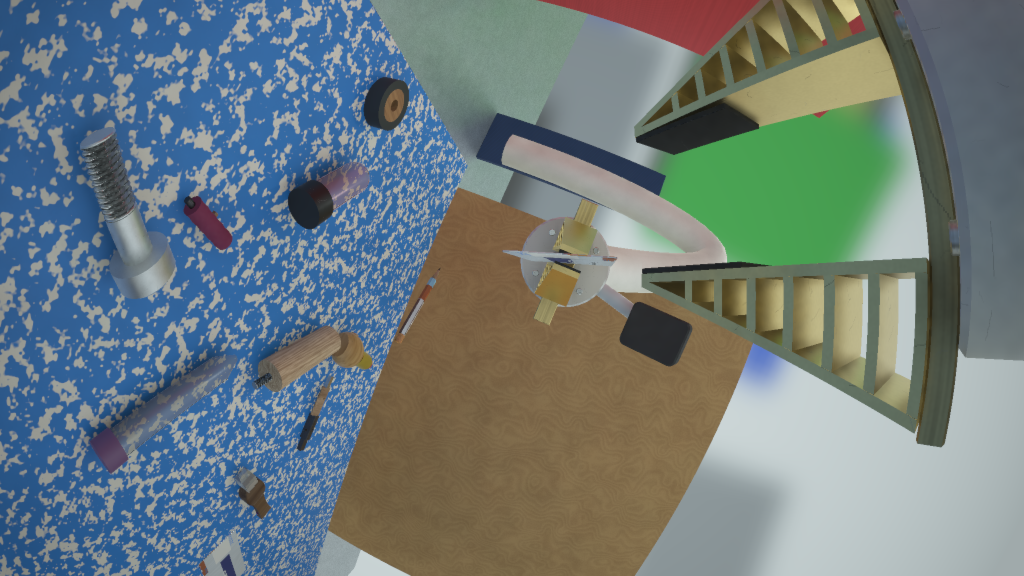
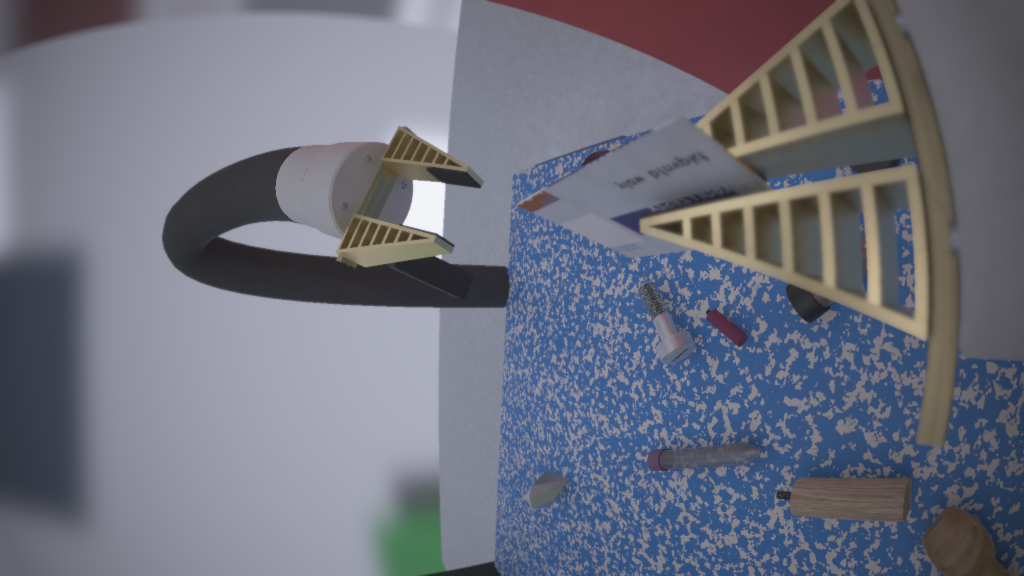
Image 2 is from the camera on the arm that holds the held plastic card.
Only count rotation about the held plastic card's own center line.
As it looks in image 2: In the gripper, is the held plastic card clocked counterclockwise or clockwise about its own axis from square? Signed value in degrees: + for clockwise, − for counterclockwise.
18.7
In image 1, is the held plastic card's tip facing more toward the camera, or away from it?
Toward
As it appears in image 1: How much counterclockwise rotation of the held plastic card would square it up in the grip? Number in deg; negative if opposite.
-18.7
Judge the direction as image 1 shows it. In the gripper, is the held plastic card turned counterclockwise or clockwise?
Counterclockwise
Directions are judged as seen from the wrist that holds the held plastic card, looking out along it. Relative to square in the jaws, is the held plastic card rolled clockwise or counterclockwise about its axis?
Clockwise
